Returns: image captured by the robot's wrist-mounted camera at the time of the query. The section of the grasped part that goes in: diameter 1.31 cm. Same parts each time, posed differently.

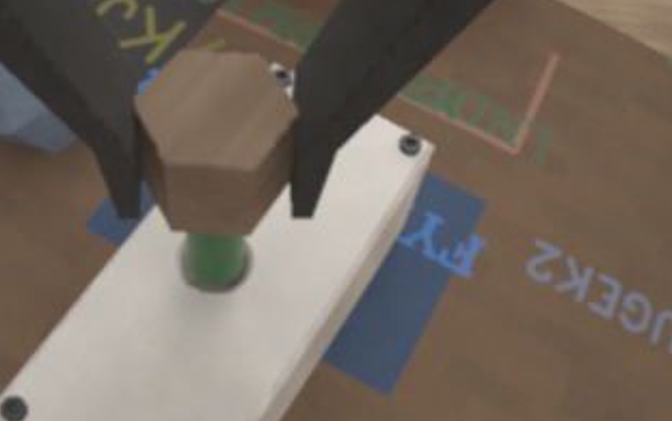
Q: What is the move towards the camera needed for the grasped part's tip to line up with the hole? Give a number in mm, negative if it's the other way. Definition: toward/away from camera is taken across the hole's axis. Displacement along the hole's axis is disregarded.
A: -1

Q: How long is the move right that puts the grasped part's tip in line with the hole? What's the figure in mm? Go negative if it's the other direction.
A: 0

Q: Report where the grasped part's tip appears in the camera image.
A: (215, 259)

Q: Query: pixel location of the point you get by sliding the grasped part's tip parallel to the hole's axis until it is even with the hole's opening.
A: (215, 264)

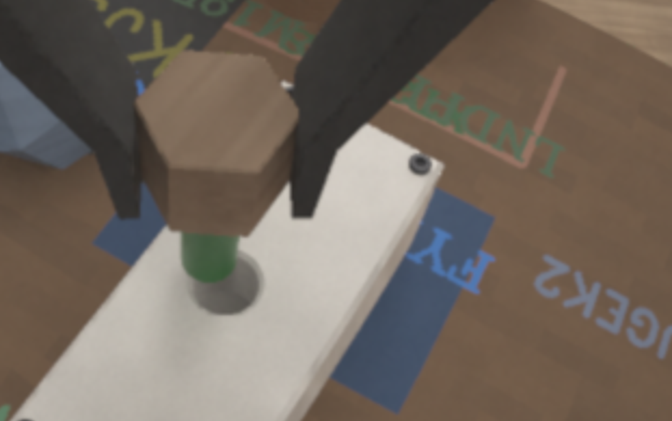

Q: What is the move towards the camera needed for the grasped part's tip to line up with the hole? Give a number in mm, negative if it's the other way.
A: +4

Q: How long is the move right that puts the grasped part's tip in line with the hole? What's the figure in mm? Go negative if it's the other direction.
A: +4

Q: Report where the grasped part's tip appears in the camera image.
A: (208, 257)

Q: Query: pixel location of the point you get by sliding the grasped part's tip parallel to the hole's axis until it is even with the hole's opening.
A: (209, 266)

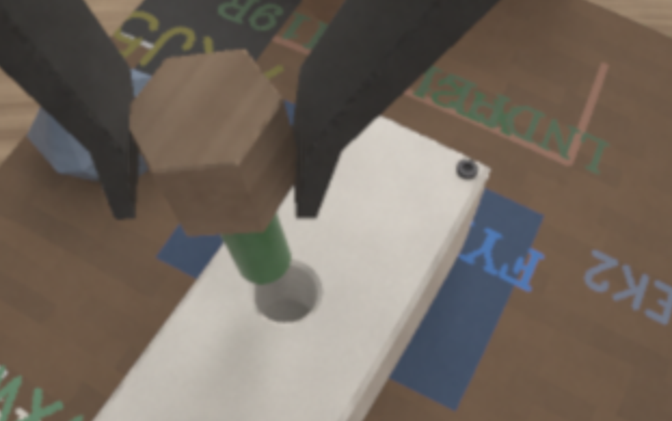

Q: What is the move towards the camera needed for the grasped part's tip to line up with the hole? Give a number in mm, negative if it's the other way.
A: +1

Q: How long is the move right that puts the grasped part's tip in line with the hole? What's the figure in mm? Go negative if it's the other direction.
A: +5

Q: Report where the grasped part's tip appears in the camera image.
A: (263, 259)

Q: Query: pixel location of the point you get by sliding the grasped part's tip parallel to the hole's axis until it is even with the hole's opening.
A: (265, 287)

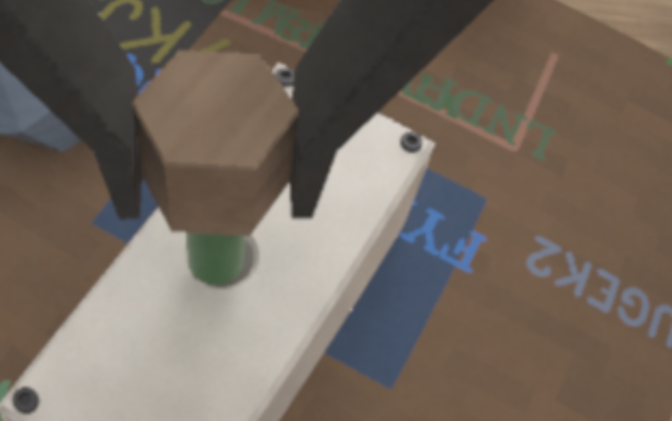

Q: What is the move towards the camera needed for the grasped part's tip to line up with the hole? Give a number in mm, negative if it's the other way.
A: -4

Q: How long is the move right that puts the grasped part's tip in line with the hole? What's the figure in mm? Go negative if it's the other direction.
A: +1

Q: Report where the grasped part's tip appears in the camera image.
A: (215, 259)

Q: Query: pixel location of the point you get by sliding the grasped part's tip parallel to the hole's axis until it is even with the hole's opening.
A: (215, 271)

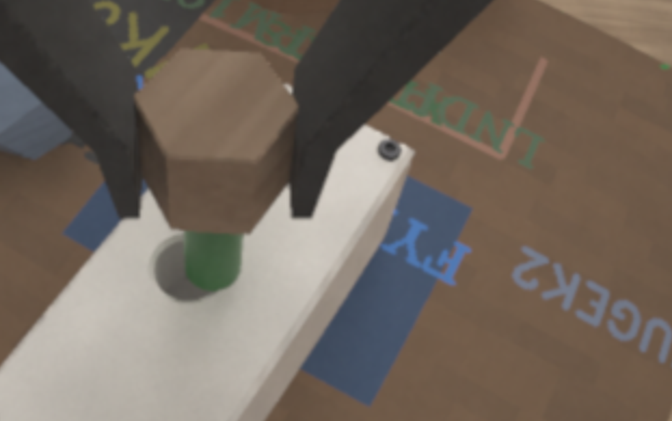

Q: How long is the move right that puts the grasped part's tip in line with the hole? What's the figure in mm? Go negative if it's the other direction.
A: -6

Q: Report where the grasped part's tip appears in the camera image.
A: (212, 266)

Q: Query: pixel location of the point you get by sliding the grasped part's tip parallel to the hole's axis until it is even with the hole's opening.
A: (212, 267)

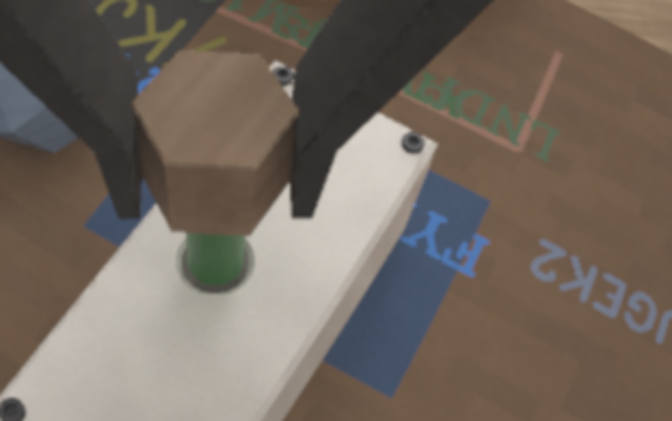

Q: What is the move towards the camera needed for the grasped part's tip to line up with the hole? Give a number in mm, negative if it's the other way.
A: 0

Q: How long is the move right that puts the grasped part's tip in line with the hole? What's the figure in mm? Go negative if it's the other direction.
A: 0

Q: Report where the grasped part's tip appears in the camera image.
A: (215, 259)

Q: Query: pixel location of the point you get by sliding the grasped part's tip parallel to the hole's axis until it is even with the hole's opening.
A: (215, 260)

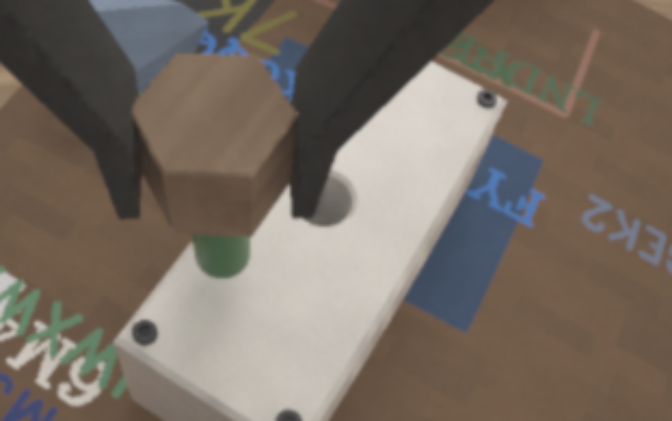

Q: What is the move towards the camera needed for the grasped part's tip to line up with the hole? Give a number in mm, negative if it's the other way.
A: -25

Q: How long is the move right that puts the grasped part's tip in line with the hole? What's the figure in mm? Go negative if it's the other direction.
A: +23

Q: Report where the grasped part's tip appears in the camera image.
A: (222, 253)

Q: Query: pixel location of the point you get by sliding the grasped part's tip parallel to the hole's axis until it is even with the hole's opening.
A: (222, 270)

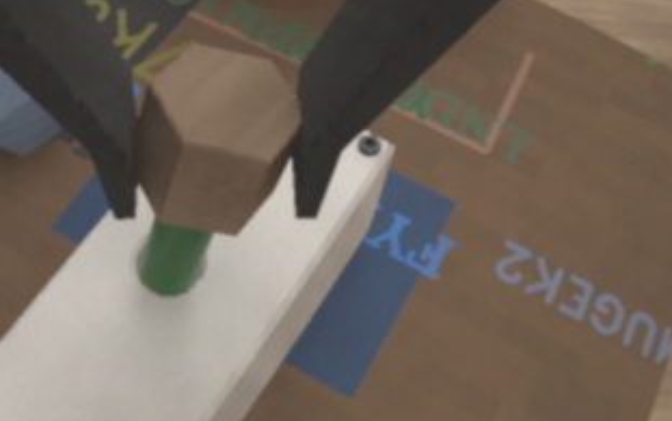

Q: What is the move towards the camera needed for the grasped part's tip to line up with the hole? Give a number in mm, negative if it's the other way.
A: -5

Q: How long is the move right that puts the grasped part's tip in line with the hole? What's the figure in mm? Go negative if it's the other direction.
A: +1

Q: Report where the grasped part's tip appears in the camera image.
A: (167, 271)

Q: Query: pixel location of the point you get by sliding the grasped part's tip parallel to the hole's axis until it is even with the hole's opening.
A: (168, 279)
